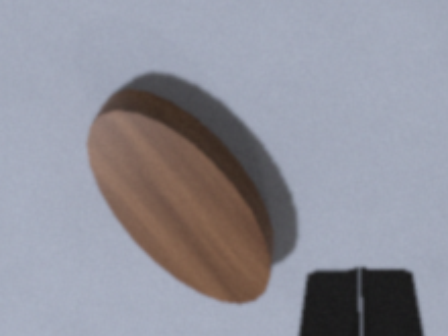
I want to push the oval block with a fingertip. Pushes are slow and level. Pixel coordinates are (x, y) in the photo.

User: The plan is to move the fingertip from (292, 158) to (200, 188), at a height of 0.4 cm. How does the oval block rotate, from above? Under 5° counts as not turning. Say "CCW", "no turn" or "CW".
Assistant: no turn
